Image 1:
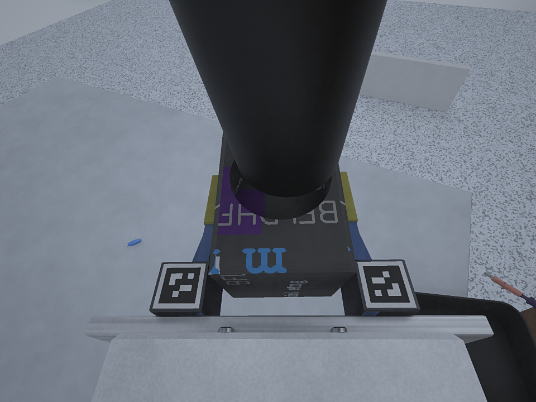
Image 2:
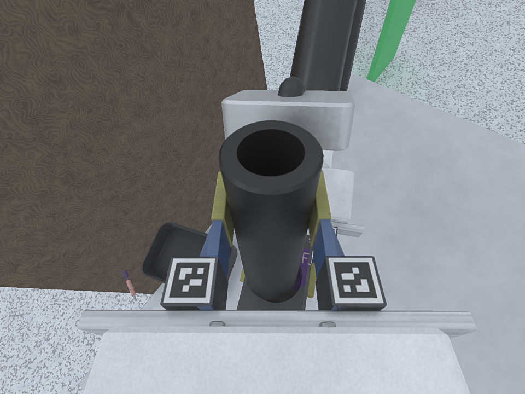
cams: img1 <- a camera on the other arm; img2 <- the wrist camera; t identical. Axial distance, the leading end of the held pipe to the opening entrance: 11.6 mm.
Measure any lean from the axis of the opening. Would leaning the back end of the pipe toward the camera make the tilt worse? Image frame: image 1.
Yes
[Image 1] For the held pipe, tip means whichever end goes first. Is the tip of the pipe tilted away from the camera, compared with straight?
Yes
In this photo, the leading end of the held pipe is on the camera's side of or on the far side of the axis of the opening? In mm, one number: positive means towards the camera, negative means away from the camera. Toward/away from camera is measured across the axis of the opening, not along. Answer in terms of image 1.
-2
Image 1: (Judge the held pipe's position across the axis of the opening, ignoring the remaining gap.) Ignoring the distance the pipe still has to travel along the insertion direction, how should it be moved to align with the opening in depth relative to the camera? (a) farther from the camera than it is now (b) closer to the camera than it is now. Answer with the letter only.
b
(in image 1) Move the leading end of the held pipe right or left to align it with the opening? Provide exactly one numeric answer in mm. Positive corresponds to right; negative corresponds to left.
-2
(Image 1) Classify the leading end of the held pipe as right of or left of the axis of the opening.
Right
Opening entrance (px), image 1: [280, 173]
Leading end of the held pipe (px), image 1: [286, 149]
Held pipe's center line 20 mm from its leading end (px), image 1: [284, 110]
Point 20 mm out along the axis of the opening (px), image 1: [279, 138]
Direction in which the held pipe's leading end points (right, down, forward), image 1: [0.10, 0.37, 0.92]
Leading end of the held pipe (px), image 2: [270, 273]
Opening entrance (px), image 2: [275, 275]
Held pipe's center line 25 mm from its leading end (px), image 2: [270, 259]
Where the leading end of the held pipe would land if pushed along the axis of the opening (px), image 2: [272, 277]
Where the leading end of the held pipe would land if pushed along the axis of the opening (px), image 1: [286, 168]
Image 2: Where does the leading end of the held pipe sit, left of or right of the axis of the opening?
Left
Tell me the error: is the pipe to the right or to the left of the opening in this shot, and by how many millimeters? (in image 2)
To the left, 3 millimeters
